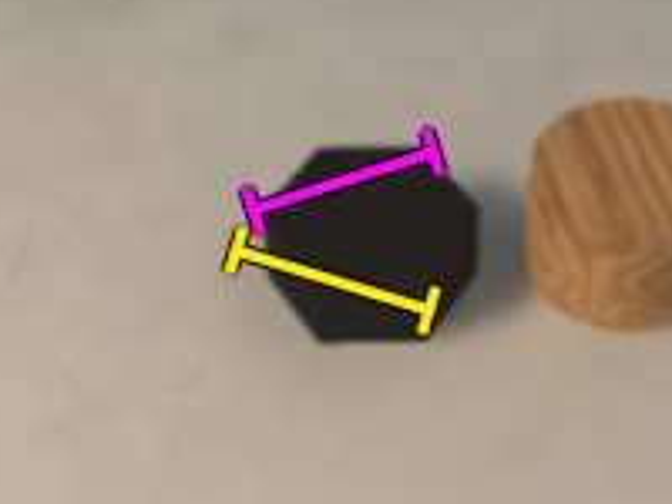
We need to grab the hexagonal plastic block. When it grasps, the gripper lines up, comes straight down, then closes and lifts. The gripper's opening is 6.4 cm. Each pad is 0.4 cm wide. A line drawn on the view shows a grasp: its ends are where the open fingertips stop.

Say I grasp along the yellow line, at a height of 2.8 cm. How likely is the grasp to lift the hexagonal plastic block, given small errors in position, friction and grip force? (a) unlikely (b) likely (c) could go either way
a
